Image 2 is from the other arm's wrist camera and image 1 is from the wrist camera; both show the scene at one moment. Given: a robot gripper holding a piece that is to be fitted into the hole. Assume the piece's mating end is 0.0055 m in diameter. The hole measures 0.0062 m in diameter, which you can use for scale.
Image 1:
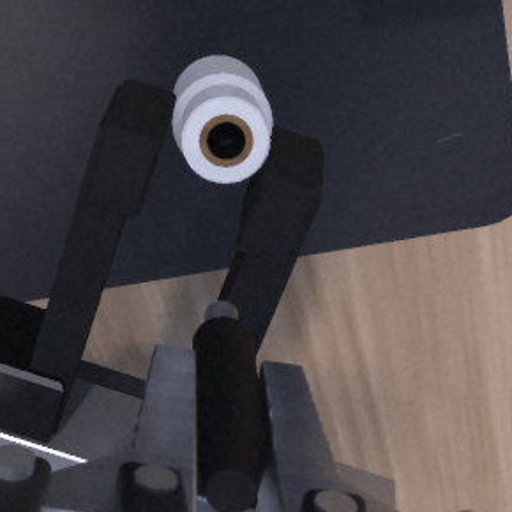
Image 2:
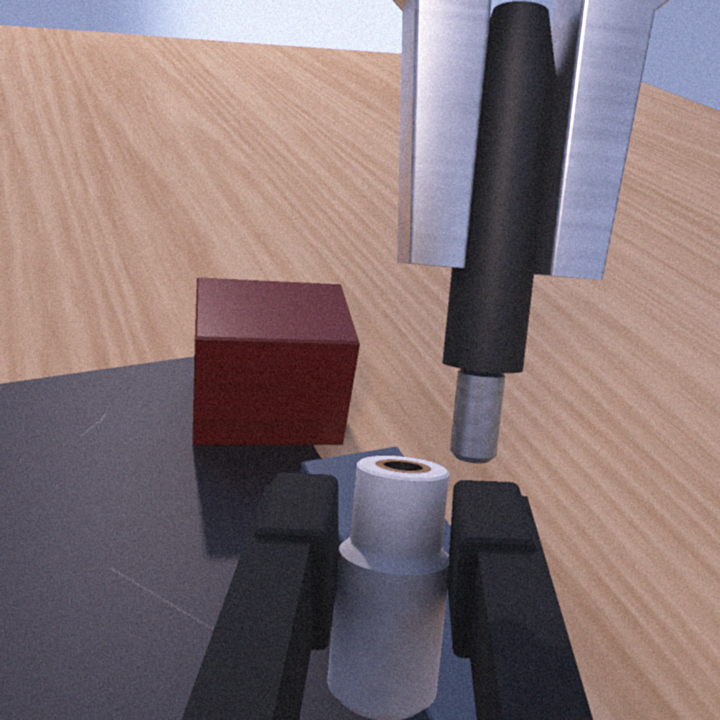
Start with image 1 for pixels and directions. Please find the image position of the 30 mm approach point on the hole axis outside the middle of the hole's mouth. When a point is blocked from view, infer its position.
(236, 190)
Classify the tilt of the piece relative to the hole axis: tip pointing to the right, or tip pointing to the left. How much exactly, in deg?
1 degree right
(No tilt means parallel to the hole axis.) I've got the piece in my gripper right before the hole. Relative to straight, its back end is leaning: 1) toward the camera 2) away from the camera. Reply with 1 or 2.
2
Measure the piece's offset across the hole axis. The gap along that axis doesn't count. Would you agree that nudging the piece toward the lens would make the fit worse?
No
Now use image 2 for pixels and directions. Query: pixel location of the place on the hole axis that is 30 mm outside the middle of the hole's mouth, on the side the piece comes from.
(422, 271)
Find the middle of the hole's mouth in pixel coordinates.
(403, 466)
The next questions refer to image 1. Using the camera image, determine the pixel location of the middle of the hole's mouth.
(226, 140)
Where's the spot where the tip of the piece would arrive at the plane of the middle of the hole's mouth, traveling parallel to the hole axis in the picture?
(219, 297)
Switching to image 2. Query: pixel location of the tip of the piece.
(472, 458)
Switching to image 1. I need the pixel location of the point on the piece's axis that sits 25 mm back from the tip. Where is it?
(225, 389)
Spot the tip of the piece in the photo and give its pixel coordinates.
(221, 314)
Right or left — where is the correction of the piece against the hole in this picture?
Right
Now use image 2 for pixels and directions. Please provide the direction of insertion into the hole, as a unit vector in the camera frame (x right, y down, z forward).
[-0.09, 0.99, 0.08]
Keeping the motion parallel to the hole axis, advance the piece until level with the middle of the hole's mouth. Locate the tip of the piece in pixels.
(465, 521)
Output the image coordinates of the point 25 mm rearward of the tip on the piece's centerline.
(495, 244)
